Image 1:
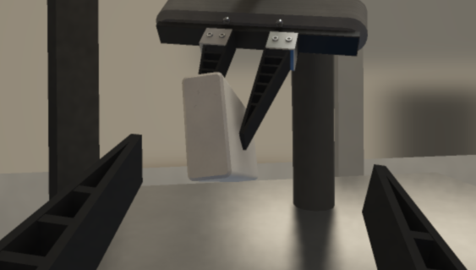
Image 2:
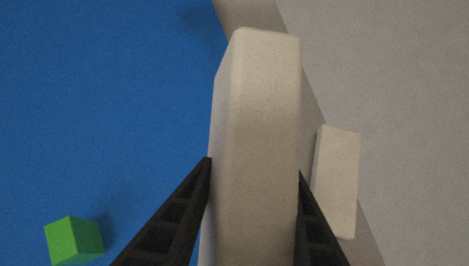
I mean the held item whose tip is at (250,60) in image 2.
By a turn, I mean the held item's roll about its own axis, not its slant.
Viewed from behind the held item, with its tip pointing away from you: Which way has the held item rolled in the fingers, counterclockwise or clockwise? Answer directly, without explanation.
Clockwise
